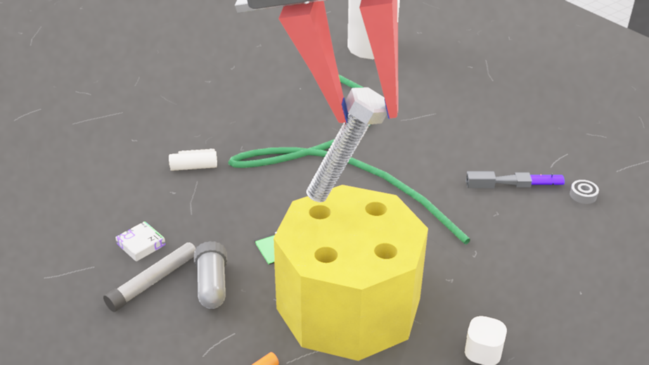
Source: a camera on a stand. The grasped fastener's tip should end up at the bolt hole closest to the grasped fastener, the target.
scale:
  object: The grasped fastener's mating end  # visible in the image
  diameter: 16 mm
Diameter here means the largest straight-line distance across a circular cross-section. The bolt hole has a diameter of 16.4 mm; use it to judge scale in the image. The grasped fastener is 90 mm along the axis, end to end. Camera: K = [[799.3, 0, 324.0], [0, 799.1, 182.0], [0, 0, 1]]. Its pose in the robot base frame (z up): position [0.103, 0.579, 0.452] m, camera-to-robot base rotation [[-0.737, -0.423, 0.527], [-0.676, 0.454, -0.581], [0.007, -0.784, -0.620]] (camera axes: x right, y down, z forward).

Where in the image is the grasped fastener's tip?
(316, 195)

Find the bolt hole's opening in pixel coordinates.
(319, 212)

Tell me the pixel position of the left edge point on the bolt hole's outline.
(308, 212)

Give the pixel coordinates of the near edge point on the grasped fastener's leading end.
(316, 201)

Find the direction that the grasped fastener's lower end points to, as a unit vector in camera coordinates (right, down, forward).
[-0.41, 0.73, 0.55]

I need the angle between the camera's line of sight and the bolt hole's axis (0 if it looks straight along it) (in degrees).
50

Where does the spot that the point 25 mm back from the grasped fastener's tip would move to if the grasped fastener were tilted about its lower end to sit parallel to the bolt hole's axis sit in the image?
(316, 168)

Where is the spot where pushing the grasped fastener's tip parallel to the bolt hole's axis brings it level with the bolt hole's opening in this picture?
(316, 210)

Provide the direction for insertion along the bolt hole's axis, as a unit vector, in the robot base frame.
[0.00, 0.00, -1.00]

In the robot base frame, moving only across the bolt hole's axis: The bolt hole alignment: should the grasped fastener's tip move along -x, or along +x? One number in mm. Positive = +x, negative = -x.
-3.0

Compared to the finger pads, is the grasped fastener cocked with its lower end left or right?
left

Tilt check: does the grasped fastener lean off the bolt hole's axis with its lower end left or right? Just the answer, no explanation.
left

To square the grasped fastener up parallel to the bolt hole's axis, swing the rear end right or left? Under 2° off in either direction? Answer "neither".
left

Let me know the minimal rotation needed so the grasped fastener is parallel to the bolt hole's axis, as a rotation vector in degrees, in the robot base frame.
[-17, 17, 0]

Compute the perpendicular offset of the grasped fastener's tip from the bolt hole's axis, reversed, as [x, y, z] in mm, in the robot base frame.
[-3.0, -0.9, 0.0]

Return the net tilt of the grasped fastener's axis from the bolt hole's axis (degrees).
24
